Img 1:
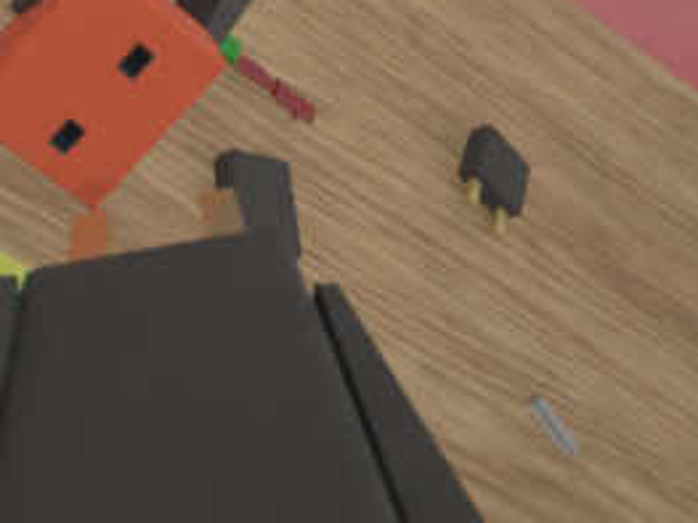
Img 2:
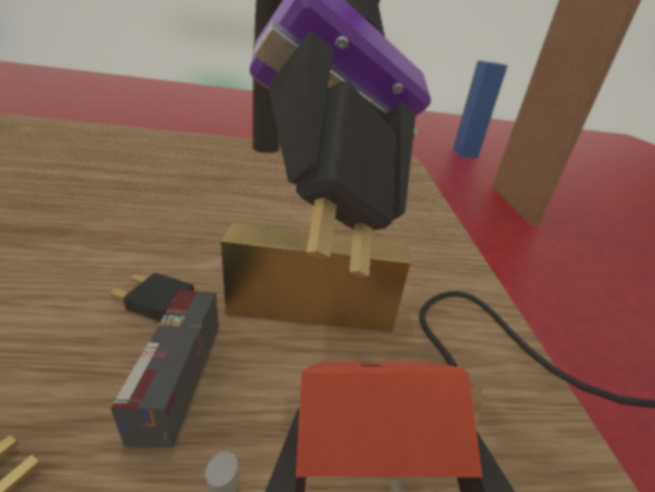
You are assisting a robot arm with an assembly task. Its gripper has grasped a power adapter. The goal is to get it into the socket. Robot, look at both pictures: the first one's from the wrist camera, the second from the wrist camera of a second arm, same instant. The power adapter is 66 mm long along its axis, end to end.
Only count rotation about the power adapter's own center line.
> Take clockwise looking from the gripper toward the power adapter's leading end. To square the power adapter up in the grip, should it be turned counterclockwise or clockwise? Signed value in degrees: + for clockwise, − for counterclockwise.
12
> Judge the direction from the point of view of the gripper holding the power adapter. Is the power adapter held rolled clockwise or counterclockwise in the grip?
Counterclockwise
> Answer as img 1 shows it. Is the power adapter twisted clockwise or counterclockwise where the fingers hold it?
Counterclockwise
